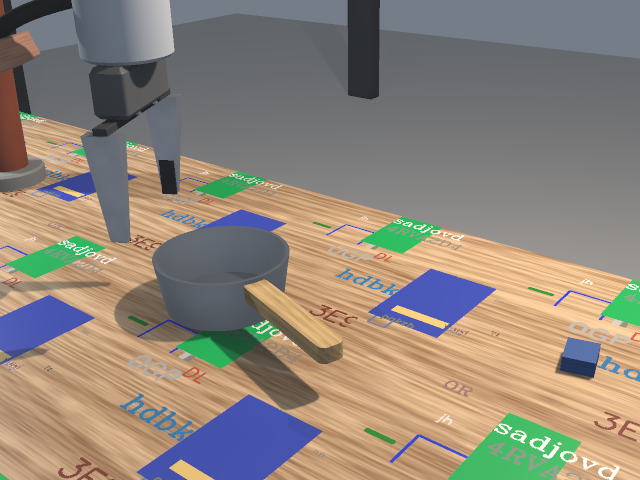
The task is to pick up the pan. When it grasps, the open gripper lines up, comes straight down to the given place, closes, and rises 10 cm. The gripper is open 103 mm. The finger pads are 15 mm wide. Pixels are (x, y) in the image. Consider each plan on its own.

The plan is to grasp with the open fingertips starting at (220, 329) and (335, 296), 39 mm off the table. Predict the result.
It swings in the fingers, since they grip too far from its center of mass.

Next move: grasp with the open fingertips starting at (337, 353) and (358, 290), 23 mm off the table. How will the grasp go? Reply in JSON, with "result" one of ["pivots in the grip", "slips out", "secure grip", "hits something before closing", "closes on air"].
{"result": "hits something before closing"}
